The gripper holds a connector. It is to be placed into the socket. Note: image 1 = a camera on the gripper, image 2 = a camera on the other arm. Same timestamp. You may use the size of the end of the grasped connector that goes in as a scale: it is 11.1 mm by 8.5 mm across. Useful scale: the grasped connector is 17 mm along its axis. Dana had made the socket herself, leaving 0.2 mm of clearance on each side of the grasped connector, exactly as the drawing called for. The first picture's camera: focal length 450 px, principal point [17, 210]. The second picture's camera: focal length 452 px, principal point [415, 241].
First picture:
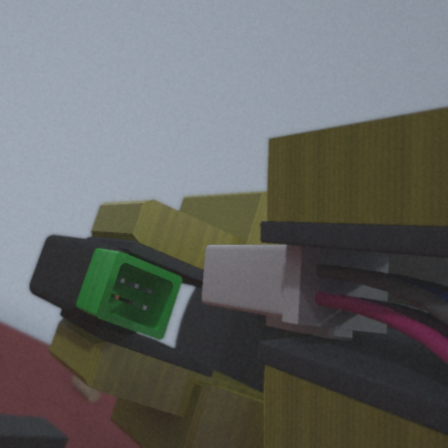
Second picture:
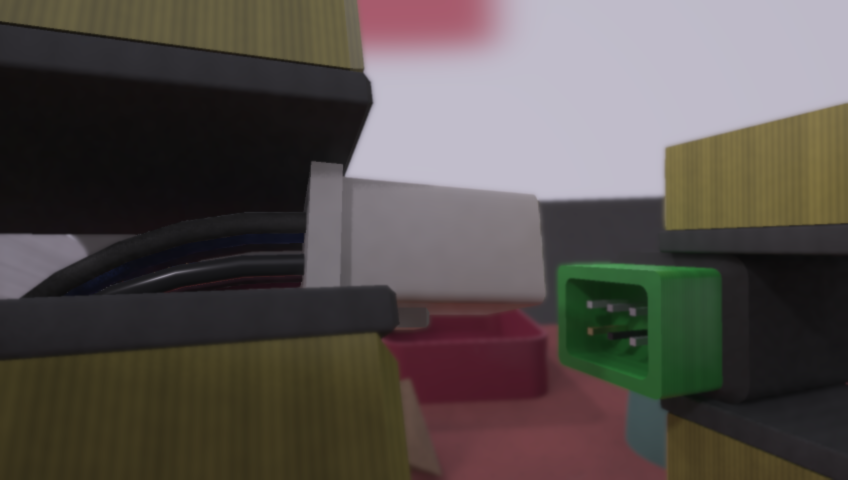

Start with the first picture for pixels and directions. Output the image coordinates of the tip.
[234, 277]
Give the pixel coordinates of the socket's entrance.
[141, 296]
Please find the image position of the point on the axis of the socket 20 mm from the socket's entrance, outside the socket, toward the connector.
[230, 325]
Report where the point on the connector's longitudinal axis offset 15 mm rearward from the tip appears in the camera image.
[329, 286]
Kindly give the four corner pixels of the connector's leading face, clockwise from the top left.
[204, 244], [266, 253], [263, 310], [200, 303]
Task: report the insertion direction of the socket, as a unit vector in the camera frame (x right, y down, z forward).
[-0.32, 0.00, 0.95]
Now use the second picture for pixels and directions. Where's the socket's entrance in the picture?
[602, 323]
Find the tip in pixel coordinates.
[509, 260]
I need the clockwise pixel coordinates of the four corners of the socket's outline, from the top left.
[565, 277], [647, 285], [648, 382], [566, 354]
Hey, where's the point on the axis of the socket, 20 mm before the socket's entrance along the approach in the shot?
[424, 338]
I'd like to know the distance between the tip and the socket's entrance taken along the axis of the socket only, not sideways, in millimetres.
14 mm
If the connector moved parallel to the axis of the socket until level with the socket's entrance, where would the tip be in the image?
[635, 257]
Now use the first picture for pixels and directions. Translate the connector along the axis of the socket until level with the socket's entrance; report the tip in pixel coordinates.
[173, 266]
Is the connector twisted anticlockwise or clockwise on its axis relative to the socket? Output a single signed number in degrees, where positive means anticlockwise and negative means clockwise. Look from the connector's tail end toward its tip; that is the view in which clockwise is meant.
13
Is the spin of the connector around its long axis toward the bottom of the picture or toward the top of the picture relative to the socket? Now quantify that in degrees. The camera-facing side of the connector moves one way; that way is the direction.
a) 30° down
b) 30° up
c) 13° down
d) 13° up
c
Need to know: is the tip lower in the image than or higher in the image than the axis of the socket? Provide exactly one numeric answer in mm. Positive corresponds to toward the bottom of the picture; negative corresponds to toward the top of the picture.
-6
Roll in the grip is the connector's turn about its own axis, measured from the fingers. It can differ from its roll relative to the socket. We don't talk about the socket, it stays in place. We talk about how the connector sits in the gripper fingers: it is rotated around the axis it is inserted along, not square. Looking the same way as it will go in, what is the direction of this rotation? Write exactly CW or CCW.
CW
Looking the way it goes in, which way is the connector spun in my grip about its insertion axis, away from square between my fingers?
Clockwise
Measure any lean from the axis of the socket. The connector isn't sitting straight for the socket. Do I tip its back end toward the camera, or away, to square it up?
Away
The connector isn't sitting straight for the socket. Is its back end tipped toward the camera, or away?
Toward
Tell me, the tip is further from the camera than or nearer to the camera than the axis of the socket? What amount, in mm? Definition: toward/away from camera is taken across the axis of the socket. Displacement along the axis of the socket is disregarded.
Further, 5 mm
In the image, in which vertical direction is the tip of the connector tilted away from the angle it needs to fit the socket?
Down
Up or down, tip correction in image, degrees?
Up 4°
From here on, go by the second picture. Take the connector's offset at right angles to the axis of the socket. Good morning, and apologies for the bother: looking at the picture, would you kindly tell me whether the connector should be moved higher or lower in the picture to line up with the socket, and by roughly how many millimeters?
Lower, by 6 mm
